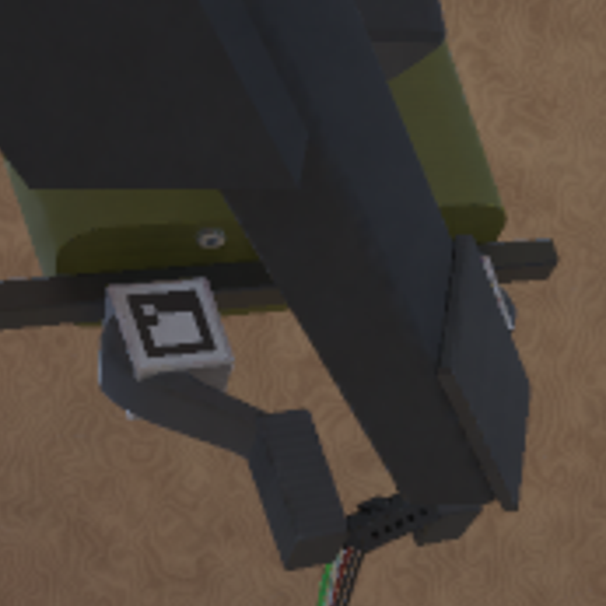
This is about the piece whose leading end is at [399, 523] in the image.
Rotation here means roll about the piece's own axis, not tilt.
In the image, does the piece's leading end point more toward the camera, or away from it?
toward
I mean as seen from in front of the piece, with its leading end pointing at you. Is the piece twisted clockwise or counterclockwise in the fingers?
counterclockwise
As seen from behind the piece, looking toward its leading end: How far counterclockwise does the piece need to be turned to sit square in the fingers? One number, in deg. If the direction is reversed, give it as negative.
15
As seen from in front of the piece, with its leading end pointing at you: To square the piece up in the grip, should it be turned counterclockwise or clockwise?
clockwise
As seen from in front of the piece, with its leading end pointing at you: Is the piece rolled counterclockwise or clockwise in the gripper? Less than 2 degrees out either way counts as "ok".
counterclockwise
